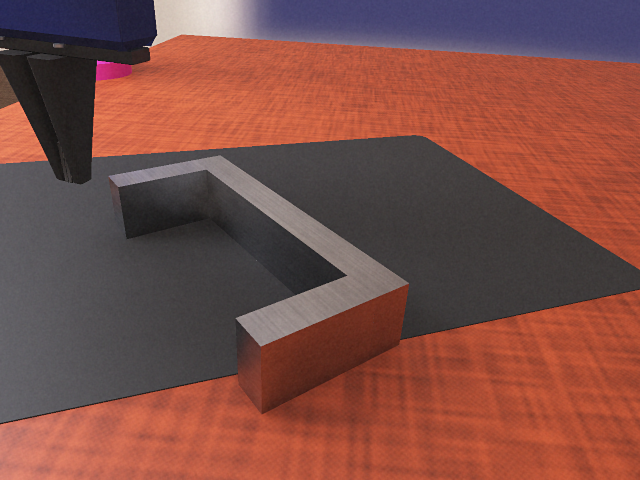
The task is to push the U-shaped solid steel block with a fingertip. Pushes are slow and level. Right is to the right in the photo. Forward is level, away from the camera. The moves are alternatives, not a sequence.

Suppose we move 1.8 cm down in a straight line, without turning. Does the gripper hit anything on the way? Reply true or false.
false

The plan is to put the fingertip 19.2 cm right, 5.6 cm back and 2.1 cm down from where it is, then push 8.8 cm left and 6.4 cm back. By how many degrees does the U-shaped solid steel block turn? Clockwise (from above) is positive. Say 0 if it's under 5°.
34

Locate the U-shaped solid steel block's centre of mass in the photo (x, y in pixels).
[257, 243]
